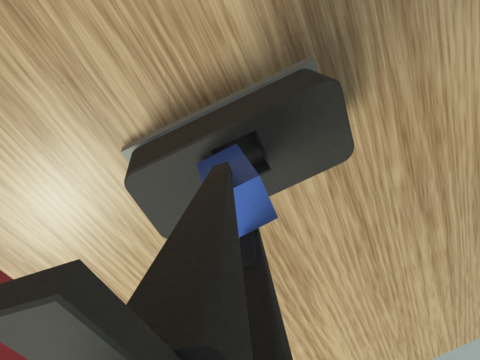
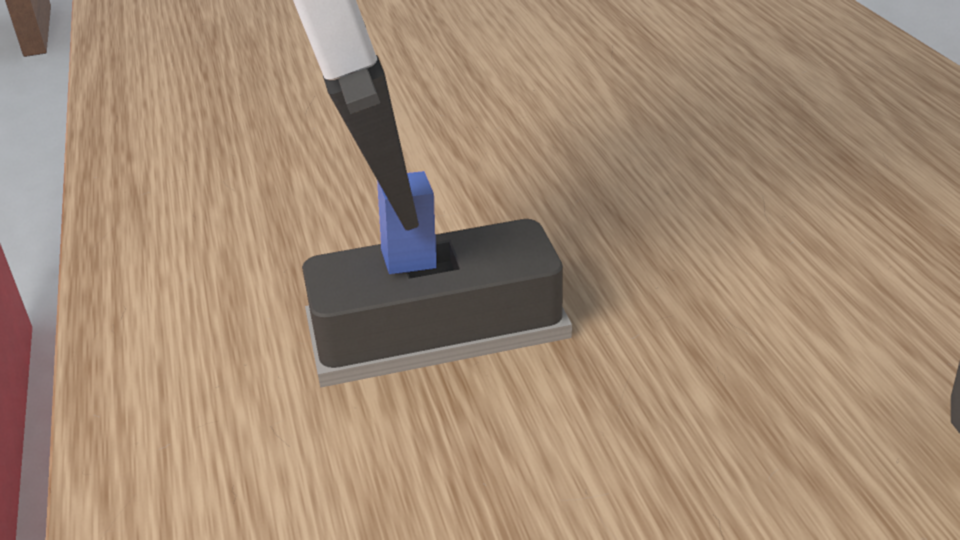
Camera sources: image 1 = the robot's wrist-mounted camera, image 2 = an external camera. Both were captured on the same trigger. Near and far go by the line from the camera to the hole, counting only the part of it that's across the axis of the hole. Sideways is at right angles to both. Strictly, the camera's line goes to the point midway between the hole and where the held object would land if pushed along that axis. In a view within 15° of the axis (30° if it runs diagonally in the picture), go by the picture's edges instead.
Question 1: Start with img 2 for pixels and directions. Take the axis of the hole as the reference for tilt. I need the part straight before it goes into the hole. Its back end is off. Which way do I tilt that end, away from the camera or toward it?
Toward the camera.
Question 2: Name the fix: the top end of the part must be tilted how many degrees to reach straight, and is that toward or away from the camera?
3 degrees toward the camera
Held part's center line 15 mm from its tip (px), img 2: [407, 235]
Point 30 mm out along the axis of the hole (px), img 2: [425, 213]
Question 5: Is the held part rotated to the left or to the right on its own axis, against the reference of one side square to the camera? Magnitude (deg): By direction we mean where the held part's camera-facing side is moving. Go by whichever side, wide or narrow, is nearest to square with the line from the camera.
Right, 9 degrees
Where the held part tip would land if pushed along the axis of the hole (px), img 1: [224, 169]
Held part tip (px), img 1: [225, 171]
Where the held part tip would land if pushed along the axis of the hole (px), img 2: [408, 262]
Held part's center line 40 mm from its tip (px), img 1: [241, 203]
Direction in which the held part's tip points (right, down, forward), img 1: [-0.22, -0.43, 0.88]
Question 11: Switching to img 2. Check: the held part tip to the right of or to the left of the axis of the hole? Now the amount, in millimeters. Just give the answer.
Left, 12 mm
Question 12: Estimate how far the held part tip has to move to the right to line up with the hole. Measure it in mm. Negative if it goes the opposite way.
12
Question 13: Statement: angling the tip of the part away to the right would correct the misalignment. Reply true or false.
true
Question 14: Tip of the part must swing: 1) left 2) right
2
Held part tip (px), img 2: [408, 258]
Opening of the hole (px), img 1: [242, 160]
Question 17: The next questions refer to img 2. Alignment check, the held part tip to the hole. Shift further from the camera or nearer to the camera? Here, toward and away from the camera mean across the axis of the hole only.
Further
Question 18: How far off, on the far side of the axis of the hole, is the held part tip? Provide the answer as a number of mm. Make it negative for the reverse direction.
-2
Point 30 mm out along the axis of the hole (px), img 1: [254, 184]
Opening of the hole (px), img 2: [429, 258]
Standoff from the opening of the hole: 3 mm
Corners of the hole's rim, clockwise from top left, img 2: [400, 249], [448, 240], [460, 268], [409, 277]
